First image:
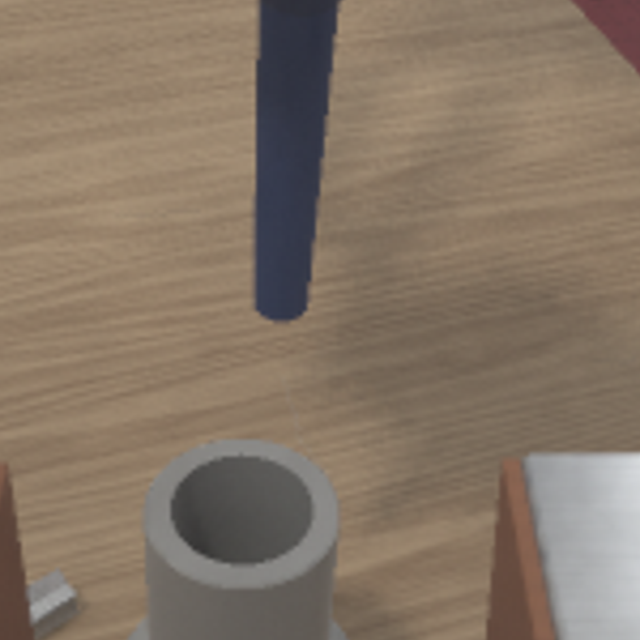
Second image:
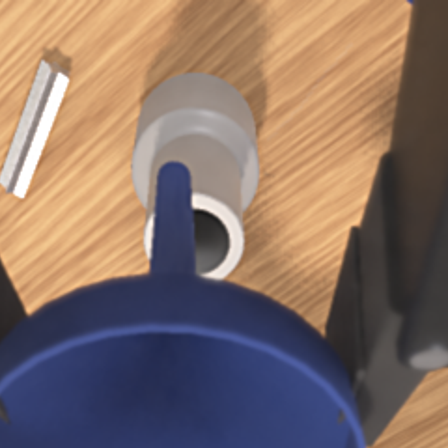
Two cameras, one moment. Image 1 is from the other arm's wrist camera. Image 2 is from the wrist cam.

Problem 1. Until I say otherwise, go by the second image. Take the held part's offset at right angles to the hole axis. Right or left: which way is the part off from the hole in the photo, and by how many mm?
Left, 5 mm

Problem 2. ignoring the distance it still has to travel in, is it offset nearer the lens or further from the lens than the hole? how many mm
nearer the lens, 22 mm

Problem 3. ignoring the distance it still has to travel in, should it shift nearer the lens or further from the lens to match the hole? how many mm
further from the lens, 22 mm

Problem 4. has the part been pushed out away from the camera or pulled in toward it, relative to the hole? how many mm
pulled in toward the camera, 22 mm
